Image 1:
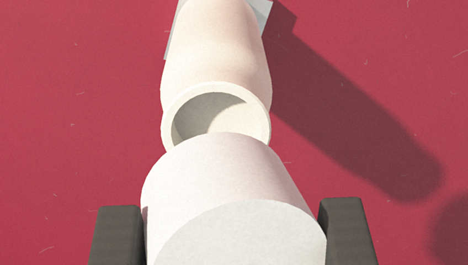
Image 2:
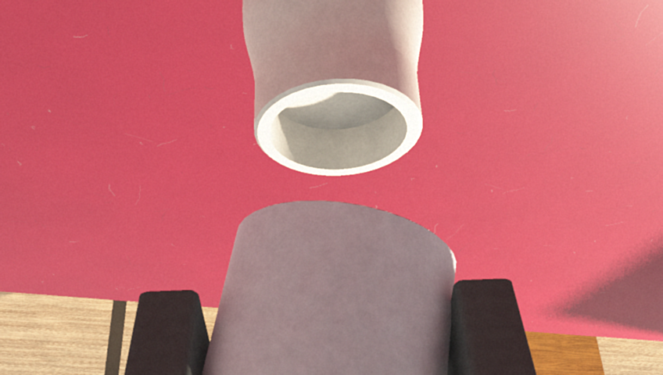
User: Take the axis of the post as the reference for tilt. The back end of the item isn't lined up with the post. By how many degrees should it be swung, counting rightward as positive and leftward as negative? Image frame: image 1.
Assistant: -11°

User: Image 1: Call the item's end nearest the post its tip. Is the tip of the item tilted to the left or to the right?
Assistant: The tip is tilted to the left.

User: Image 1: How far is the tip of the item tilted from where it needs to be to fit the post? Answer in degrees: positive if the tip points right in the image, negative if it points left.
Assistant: -11°

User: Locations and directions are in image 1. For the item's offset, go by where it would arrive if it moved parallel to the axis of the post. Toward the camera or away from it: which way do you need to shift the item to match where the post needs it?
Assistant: Toward

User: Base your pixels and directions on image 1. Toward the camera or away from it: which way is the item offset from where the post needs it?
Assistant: Away

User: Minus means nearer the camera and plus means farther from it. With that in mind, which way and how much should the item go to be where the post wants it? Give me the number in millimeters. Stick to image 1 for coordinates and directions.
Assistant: -3.2 mm
